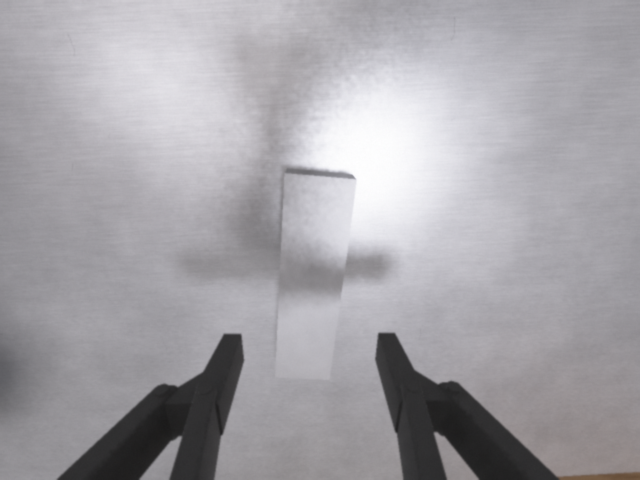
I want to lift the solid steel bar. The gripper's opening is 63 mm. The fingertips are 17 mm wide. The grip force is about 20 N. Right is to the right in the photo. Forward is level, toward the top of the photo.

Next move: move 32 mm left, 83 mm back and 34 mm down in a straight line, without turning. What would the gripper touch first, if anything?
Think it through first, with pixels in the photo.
Path of the gripper's tip: (310, 347) to (264, 408)
Height above the table: 70 mm to 36 mm
Nothing is in the way.
Answer: Nothing
